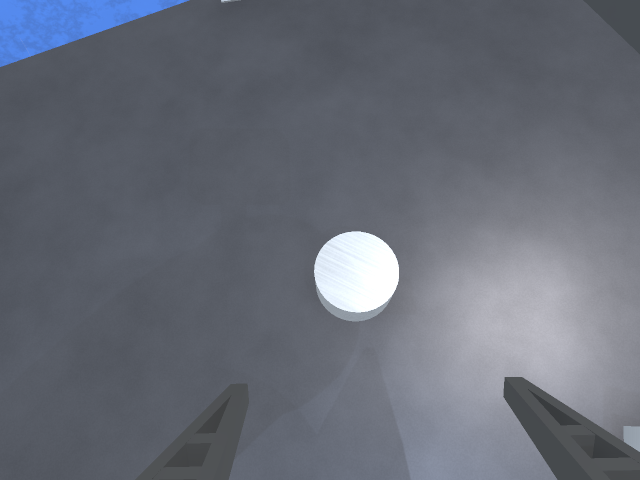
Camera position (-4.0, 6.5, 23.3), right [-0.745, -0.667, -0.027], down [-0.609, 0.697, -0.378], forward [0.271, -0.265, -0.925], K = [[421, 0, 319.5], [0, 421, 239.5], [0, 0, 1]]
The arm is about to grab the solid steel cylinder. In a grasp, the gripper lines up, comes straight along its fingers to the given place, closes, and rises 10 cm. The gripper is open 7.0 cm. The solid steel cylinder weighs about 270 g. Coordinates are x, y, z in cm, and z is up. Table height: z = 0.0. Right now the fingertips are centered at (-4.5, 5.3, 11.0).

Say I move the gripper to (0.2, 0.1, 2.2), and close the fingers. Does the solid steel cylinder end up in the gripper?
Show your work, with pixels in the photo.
Open fingertips: (287, 259) and (419, 255)
Their height above the table: 2.2 cm
Way in: clear.
The fingers overlap it by 0.3 cm from their tips.
Width at the pads: 4.3 cm
Once gripped, the pads press on it about 5° from head-on.
Weight: about 270 g
Center of mass: (355, 276)
The pads can hold that.
Answer: Yes.

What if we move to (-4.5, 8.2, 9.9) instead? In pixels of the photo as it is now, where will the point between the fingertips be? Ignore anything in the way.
(308, 471)

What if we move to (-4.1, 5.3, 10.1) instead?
(360, 380)
